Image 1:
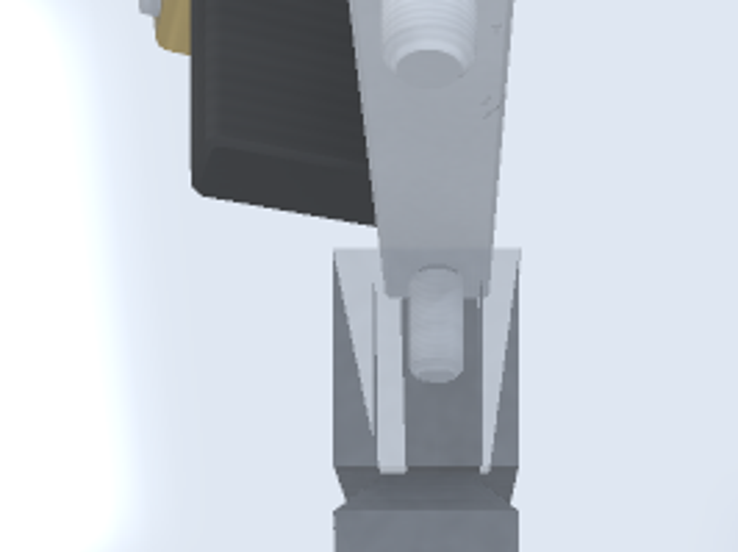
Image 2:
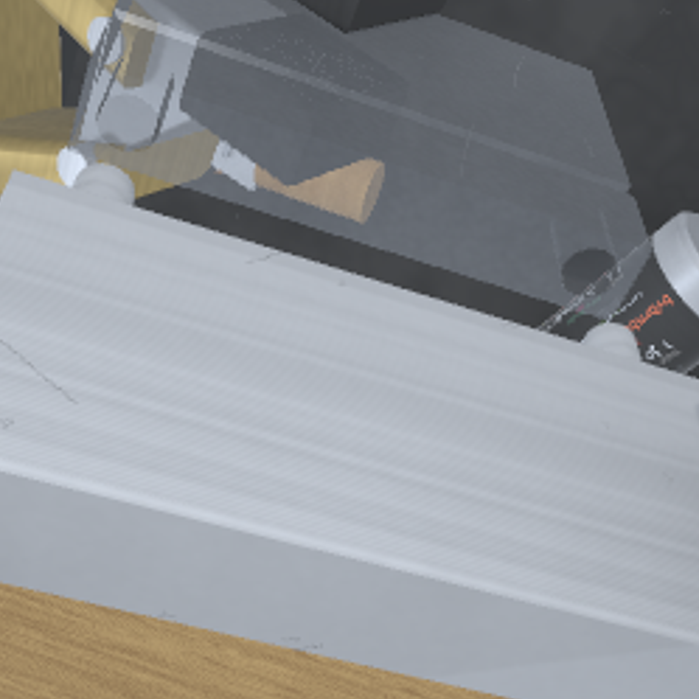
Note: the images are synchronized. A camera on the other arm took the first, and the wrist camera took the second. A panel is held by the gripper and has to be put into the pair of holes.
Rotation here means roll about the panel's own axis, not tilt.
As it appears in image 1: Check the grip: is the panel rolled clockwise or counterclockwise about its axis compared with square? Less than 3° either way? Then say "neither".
Counterclockwise

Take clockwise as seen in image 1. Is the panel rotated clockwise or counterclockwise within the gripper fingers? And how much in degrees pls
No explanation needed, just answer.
Counterclockwise, 21°

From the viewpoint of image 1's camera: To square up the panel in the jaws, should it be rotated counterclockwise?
No
